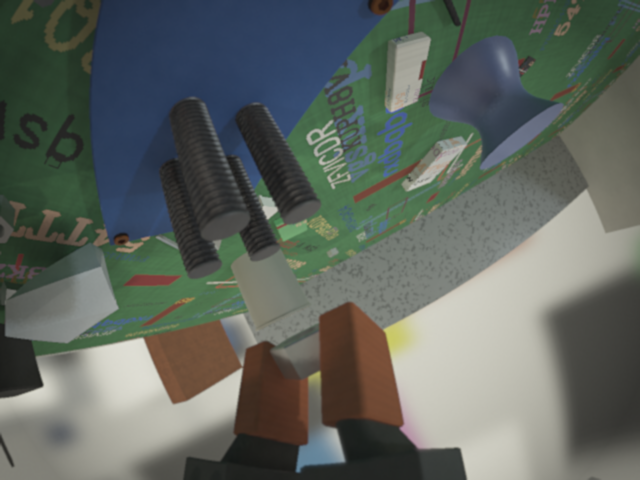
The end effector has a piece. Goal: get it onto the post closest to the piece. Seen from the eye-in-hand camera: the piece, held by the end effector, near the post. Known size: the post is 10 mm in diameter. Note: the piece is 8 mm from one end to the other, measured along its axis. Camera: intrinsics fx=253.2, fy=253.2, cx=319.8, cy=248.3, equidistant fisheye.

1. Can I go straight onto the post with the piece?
Not yet. Shift the piece 1 mm right and 6 mm farther from the camera. Then slide it straight on.
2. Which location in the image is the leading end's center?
(301, 334)
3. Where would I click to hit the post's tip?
(266, 254)
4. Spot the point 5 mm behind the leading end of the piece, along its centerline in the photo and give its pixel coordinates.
(311, 351)
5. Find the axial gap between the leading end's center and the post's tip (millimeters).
24 mm
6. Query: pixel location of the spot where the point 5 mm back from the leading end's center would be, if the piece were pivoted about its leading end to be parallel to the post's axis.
(311, 351)
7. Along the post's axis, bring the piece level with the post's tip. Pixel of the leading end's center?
(260, 249)
